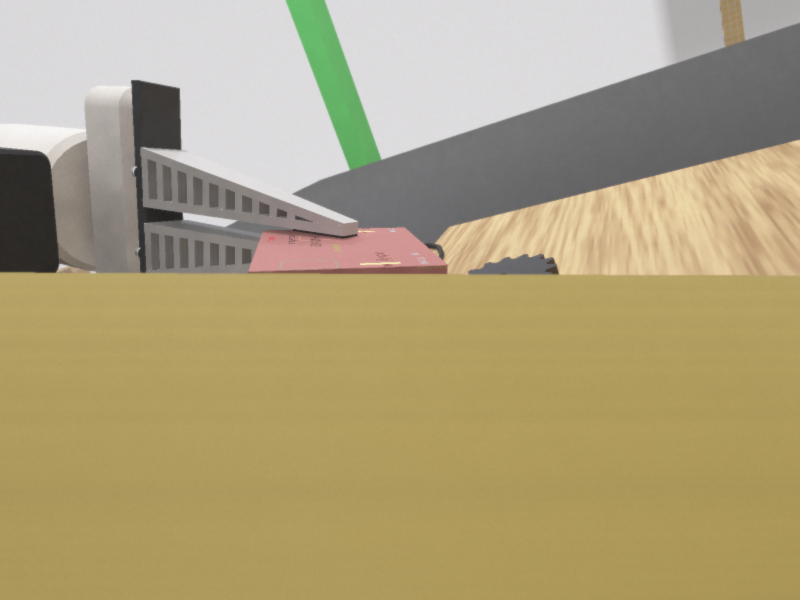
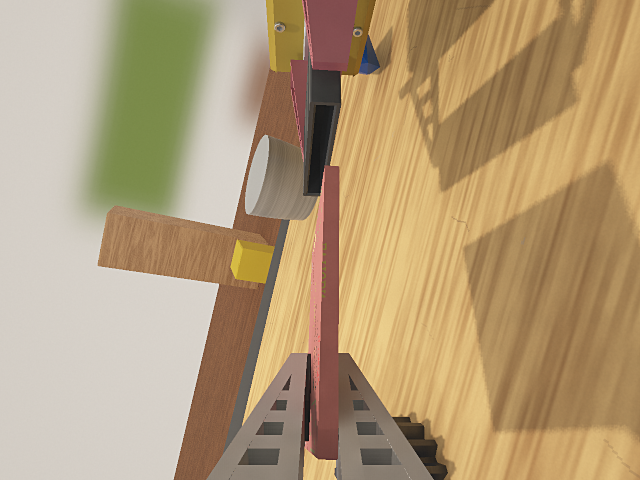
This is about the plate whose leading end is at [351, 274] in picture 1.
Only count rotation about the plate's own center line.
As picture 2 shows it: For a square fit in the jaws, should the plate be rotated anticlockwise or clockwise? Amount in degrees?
Anticlockwise, 4°
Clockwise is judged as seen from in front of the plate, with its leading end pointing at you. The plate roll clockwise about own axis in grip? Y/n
No
